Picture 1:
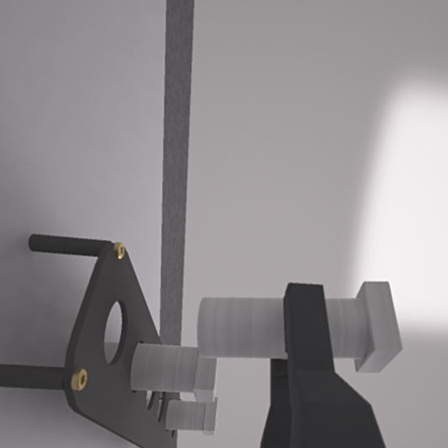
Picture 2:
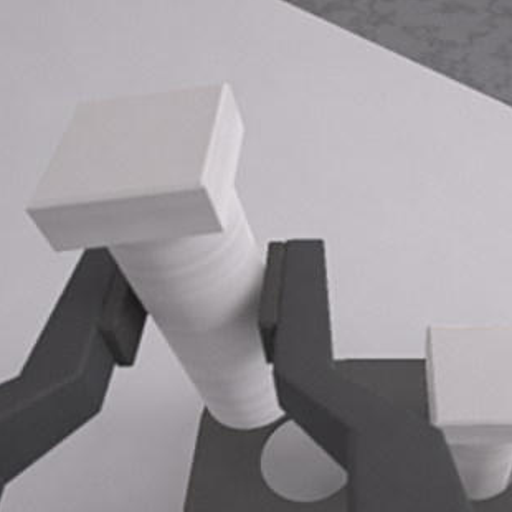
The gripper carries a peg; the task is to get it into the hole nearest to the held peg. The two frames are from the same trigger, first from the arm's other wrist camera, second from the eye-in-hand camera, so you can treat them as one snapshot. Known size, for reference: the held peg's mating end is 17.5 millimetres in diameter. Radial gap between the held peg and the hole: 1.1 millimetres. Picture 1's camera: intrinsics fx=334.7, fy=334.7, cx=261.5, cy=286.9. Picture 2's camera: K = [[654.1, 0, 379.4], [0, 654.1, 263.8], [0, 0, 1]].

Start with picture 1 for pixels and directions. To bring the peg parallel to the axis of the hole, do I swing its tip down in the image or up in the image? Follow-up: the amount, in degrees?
Up, 3°
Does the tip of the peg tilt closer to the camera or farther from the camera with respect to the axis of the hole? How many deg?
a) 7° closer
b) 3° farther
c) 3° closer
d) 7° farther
d
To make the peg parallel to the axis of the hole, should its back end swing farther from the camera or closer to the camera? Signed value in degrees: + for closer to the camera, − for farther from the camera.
-7
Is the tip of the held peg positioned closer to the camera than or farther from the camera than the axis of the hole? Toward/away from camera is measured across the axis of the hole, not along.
Closer
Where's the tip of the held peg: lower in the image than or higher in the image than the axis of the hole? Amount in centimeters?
Higher, 0.33 cm
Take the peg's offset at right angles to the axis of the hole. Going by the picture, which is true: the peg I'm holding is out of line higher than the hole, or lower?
higher
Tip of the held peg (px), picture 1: (203, 327)
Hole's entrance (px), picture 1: (117, 332)
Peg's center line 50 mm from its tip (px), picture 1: (376, 328)
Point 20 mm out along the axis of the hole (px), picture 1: (183, 336)
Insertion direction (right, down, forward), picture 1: [-0.99, -0.08, -0.09]
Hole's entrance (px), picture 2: (308, 454)
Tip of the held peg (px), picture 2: (254, 383)
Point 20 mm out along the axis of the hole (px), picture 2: (300, 403)
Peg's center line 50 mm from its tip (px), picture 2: (142, 156)
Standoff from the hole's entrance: 2.61 cm
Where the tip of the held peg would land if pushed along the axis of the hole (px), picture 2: (271, 452)
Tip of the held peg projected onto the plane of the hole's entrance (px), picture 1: (110, 320)
